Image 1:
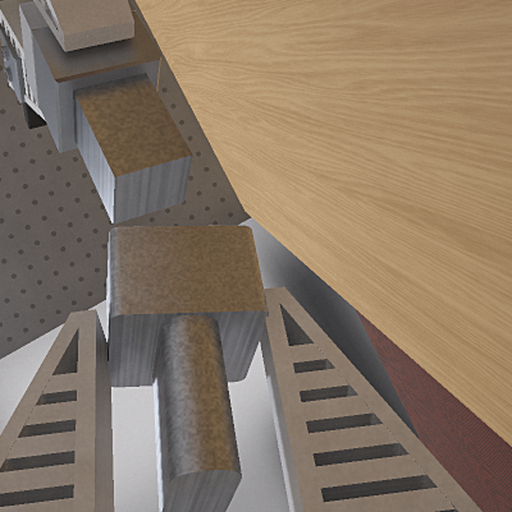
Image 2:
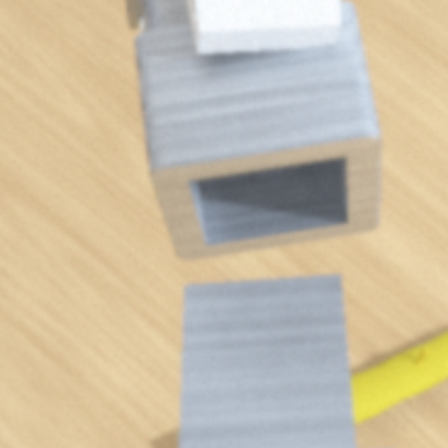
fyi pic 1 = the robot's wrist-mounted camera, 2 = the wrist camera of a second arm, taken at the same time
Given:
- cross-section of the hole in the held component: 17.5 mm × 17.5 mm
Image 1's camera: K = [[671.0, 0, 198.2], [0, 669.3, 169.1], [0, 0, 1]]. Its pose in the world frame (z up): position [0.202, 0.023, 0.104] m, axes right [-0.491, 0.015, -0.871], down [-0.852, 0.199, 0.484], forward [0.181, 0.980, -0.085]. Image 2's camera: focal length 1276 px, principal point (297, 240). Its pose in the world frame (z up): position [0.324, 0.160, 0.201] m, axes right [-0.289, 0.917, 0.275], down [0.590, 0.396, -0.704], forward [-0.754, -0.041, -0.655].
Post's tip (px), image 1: (151, 190)
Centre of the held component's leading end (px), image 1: (175, 266)
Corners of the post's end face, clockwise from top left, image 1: (114, 177), (192, 154), (184, 202), (112, 224)
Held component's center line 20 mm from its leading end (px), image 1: (185, 365)
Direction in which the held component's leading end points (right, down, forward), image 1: [-0.10, -0.73, 0.67]
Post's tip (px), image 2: (268, 330)
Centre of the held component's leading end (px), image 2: (272, 203)
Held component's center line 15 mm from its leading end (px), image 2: (255, 92)
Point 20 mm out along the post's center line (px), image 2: (264, 200)
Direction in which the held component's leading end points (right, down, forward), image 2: [0.15, 0.90, -0.41]
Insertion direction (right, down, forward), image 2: [0.04, 0.72, -0.70]
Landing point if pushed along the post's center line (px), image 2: (276, 315)
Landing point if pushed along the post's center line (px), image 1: (141, 196)
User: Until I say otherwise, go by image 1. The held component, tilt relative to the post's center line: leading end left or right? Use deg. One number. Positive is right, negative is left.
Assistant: 17
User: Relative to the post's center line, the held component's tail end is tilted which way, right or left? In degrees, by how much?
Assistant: 17° left
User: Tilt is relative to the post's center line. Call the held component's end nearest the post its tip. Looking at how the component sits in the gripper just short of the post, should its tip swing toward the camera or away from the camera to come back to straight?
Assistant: Its tip should swing 12° toward the camera.
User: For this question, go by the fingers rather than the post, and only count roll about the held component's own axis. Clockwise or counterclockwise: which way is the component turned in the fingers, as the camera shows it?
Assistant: clockwise
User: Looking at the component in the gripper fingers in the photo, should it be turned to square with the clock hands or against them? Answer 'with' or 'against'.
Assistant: against
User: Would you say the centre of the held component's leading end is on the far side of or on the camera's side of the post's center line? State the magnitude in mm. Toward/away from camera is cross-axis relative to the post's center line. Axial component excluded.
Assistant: 0.3 mm to the far side
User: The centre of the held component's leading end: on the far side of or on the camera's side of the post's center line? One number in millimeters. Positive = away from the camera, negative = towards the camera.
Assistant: 0.3
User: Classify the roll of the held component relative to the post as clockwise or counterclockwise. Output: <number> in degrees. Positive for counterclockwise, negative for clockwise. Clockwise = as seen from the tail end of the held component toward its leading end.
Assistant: -1
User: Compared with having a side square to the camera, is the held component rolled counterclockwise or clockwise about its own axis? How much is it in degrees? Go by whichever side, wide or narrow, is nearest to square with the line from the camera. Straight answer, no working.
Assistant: 9° clockwise
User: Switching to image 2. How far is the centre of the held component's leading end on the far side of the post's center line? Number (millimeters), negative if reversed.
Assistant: -2.3
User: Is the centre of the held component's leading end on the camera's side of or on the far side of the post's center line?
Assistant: Camera's side
